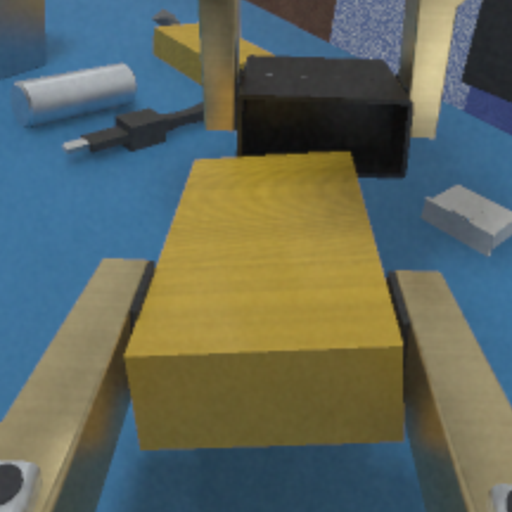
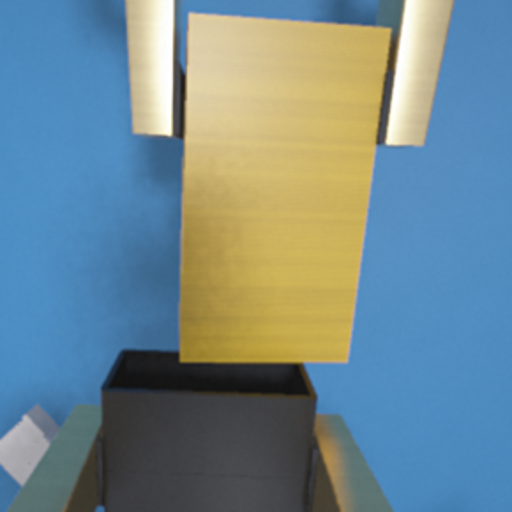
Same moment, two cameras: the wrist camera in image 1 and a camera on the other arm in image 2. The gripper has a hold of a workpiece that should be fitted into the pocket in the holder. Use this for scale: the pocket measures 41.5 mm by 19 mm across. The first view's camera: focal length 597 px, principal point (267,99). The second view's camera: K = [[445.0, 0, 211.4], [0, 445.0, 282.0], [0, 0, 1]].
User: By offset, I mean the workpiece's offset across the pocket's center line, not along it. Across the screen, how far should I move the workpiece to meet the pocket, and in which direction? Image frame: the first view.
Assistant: 13.5 mm to the right
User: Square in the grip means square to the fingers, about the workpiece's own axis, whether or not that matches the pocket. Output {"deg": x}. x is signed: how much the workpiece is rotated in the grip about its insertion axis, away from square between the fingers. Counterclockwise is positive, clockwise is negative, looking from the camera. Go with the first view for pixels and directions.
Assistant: {"deg": 6}
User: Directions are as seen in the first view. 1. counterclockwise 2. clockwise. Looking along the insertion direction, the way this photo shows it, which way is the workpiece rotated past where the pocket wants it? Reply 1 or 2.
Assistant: 1
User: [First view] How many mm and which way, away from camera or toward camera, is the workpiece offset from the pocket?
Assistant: 12.6 mm away from the camera.
